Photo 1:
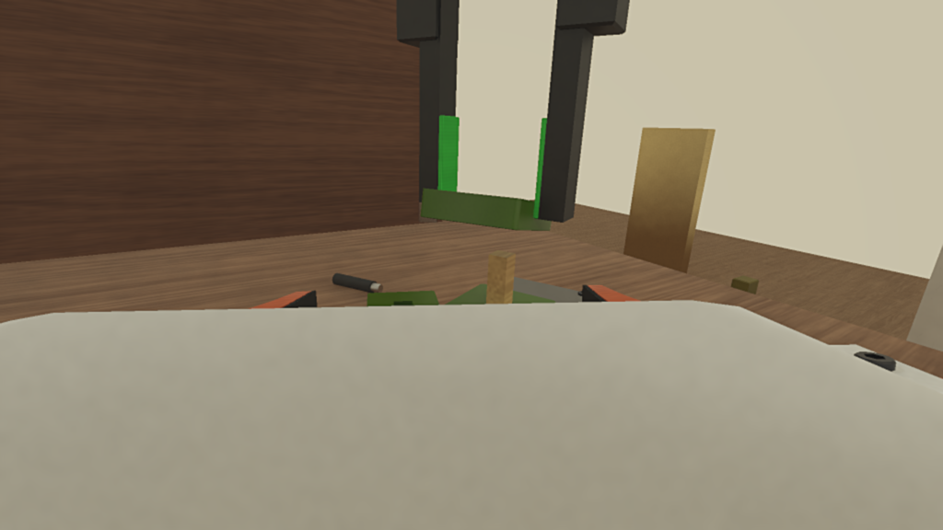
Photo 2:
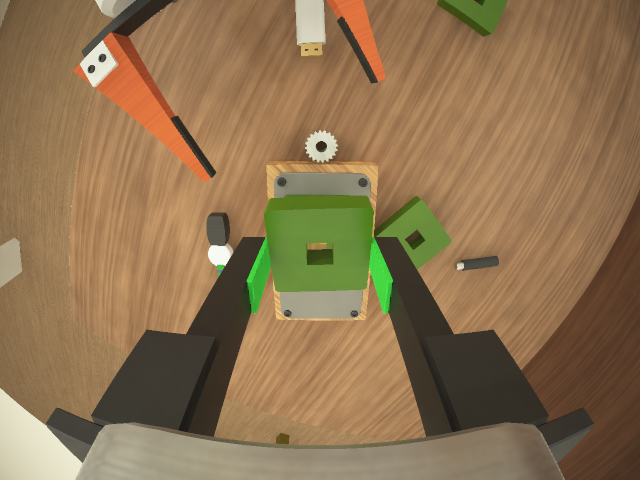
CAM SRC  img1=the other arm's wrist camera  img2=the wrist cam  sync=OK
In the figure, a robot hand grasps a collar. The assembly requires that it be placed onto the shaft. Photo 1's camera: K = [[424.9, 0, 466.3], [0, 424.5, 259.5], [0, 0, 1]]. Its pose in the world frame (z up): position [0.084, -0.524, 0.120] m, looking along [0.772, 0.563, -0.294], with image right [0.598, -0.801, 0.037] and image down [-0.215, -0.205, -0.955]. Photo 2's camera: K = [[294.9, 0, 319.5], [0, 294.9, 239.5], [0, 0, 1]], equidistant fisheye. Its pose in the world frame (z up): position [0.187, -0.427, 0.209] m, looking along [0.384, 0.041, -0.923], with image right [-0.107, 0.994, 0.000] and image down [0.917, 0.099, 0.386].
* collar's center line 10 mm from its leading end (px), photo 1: (490, 202)
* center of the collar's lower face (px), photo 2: (319, 239)
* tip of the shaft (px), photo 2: (317, 251)
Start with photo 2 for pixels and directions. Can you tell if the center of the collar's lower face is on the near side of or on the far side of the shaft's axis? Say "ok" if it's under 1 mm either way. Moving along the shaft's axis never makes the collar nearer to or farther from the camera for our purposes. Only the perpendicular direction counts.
near side
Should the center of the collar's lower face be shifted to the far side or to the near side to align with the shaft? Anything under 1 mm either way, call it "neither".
far side
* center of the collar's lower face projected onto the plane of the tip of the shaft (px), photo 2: (319, 226)
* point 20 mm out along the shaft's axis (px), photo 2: (317, 269)
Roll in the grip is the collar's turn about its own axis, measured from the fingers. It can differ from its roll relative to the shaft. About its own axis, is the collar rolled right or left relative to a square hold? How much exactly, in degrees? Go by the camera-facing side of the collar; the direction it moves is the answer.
1 deg left
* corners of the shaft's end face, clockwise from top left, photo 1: (488, 254), (498, 250), (515, 253), (507, 258)
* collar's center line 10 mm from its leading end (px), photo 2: (319, 251)
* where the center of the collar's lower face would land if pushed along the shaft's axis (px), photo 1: (486, 260)
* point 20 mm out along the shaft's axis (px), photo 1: (505, 213)
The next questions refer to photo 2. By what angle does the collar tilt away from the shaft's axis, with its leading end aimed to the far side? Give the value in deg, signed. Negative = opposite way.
-11
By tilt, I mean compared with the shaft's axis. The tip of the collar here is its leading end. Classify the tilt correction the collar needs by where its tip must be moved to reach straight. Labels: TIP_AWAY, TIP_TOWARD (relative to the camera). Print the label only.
TIP_AWAY
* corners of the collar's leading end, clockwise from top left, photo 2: (267, 197), (369, 195), (363, 273), (277, 276)
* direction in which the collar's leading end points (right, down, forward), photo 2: [-0.02, -0.55, 0.83]
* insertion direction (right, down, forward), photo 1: [-0.04, 0.95, 0.29]
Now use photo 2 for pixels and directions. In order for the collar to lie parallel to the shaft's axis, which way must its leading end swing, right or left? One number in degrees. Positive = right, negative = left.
+1
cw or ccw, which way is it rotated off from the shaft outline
ccw
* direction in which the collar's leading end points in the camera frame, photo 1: [-0.12, 0.99, 0.12]
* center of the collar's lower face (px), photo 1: (488, 224)
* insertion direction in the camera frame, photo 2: [0.00, -0.39, 0.92]
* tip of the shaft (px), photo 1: (502, 253)
